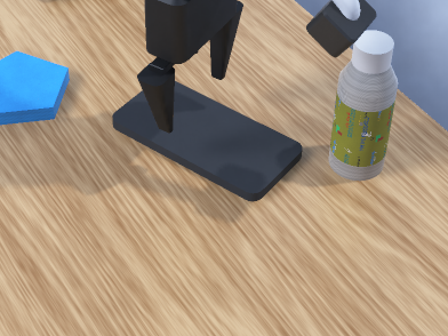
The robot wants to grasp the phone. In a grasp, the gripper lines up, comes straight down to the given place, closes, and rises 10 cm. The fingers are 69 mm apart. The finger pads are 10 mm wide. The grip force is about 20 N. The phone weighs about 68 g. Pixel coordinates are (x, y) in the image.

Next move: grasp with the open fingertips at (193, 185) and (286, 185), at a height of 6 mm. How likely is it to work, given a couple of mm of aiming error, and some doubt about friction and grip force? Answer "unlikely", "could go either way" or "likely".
unlikely
